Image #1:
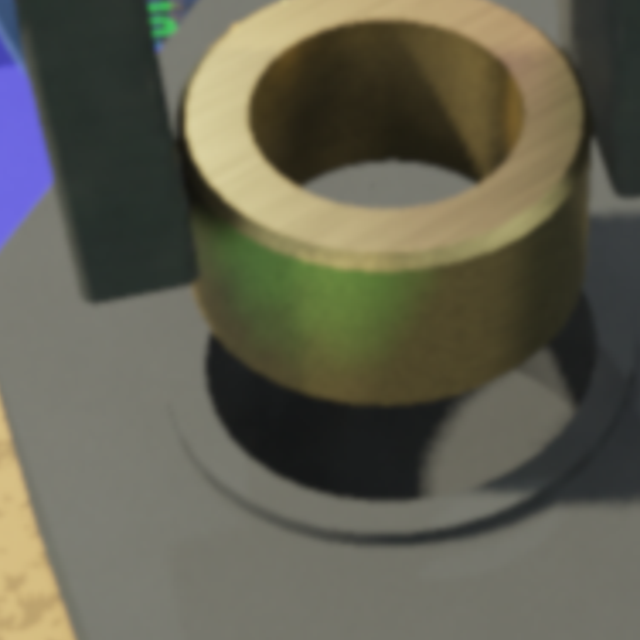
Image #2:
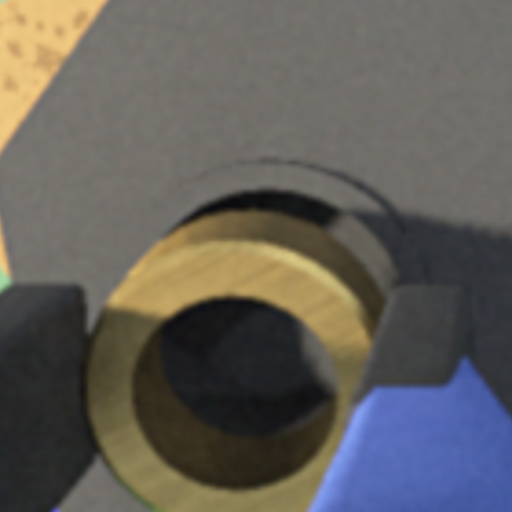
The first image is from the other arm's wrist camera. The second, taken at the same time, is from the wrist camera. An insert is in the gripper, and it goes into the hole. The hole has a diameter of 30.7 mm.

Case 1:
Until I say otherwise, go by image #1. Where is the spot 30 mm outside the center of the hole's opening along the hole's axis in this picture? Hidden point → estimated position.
[372, 81]

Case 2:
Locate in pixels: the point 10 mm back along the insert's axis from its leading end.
[388, 164]

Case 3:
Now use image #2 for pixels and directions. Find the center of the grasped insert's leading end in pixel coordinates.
[254, 349]

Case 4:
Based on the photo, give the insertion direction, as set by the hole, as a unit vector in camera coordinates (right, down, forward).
[0.01, -0.23, 0.97]

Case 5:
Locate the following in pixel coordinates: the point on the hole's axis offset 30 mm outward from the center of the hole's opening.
[220, 402]

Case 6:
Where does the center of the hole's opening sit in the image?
[272, 322]

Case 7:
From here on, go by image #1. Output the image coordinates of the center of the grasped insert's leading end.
[390, 254]

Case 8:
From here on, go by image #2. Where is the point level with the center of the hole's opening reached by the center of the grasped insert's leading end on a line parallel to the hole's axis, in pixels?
[271, 322]

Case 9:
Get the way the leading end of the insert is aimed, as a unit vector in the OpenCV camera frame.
[-0.05, -0.24, 0.97]

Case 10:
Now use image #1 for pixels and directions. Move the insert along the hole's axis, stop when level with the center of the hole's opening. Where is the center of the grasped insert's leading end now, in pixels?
[401, 348]

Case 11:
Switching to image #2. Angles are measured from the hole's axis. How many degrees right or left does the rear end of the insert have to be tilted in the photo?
3° left.

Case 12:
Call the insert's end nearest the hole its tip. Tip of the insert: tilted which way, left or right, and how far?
3° to the left

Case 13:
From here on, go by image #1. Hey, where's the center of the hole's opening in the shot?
[403, 348]

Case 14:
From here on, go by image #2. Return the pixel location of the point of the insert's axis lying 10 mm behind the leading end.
[242, 377]
